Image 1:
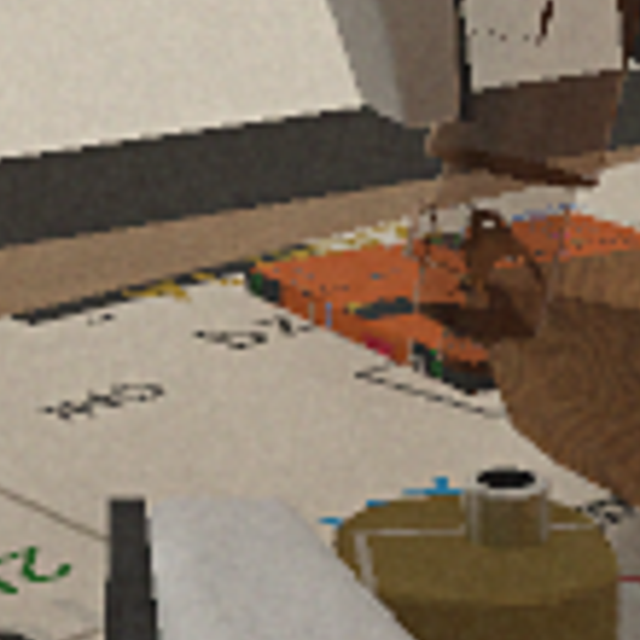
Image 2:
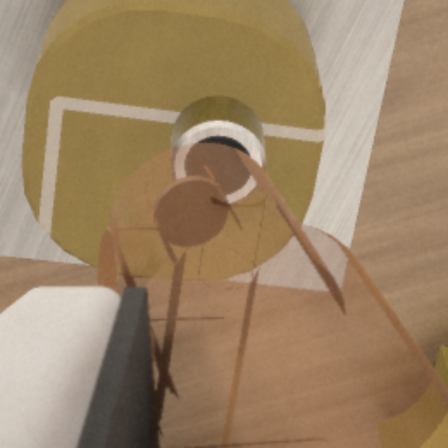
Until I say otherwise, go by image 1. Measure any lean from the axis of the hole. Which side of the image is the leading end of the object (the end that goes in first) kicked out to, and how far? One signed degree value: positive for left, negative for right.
14°

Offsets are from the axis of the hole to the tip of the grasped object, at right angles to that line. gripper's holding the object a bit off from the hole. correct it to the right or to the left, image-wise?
to the right

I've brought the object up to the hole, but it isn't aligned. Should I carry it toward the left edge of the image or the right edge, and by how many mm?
The right edge, 4 mm

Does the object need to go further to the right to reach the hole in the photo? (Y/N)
Y

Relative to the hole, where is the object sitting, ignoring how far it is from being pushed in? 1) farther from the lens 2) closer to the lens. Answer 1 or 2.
1

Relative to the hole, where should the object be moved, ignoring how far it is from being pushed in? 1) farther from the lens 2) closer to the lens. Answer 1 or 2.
2

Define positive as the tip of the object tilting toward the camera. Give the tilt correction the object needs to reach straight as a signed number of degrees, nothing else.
-4

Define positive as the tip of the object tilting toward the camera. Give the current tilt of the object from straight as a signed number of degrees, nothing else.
4

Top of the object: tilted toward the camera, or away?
Away
